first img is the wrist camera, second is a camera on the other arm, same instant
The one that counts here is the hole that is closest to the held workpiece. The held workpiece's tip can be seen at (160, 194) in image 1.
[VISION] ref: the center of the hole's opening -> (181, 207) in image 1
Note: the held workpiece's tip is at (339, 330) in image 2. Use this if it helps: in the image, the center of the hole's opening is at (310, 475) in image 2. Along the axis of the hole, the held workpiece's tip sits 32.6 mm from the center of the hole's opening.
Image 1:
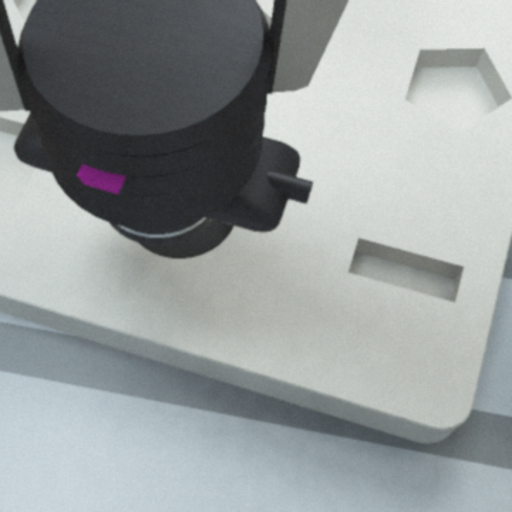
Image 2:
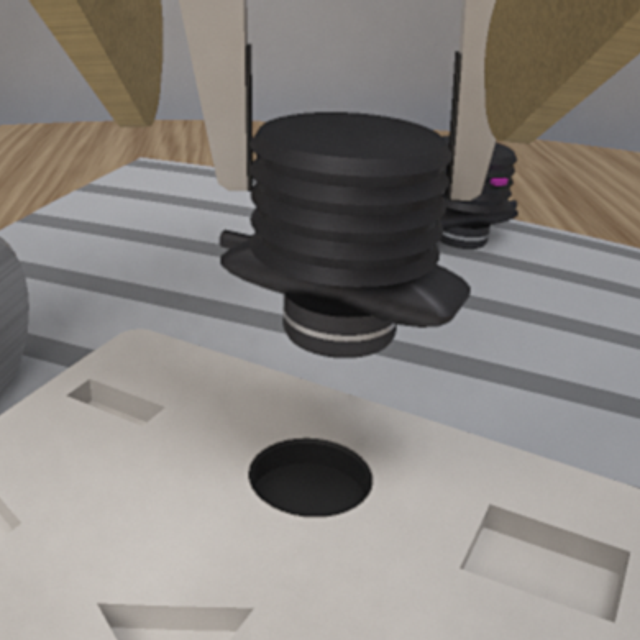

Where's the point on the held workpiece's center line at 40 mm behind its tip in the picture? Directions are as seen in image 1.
(146, 71)
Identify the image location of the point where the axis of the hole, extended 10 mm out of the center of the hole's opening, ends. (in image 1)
(178, 187)
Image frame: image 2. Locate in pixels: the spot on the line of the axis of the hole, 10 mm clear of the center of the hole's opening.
(313, 443)
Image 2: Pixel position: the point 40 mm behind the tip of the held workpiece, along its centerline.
(349, 171)
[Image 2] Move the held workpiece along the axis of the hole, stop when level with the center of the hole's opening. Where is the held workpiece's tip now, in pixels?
(329, 439)
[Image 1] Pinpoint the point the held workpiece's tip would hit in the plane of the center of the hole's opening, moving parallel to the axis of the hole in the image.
(170, 259)
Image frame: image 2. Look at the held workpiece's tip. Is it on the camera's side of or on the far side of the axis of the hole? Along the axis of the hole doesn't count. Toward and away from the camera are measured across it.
Far side
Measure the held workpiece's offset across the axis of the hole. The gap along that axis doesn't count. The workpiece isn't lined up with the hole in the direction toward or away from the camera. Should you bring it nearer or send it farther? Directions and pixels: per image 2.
Nearer
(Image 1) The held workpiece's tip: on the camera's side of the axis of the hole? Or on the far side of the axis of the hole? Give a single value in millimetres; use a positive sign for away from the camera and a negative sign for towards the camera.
-15.4
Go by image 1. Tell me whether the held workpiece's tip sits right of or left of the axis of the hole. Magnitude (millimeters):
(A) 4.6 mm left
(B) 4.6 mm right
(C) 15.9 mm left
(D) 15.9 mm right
A
